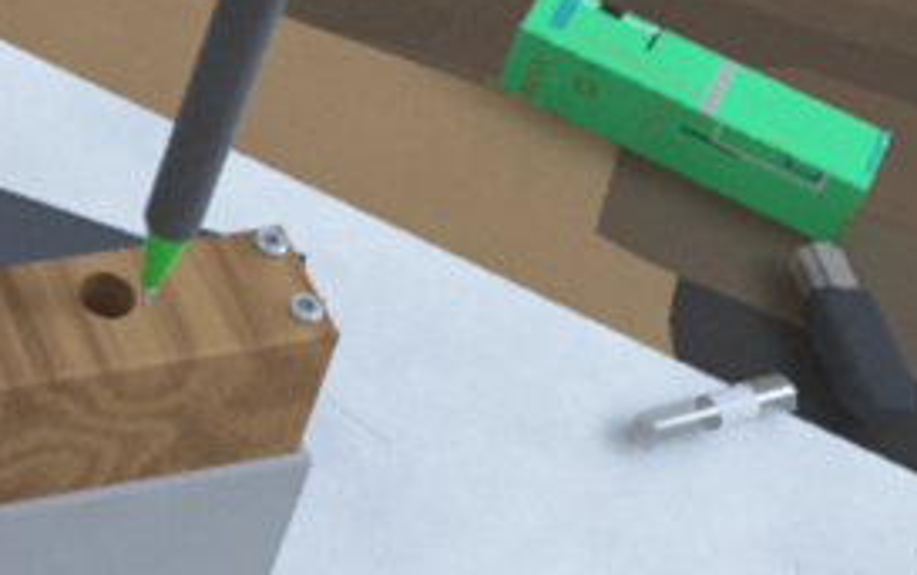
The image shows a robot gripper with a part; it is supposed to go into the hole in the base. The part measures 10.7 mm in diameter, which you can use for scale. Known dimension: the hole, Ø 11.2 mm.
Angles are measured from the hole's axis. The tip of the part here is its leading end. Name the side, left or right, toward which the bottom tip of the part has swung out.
left
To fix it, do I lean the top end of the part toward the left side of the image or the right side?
Left side
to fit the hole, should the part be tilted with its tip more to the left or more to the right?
right
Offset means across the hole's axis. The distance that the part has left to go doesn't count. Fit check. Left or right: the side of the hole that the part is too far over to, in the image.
Right
